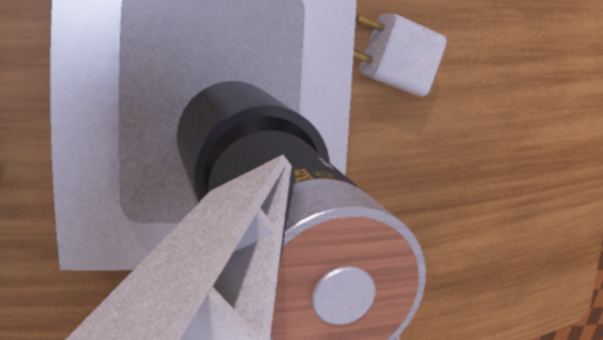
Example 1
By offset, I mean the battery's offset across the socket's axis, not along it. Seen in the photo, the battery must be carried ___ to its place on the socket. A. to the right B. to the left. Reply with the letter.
A

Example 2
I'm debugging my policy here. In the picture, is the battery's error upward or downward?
Downward

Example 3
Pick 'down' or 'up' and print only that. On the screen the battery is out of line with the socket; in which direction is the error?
down

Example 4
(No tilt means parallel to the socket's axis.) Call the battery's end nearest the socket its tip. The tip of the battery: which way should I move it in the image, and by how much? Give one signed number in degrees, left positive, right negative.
2°
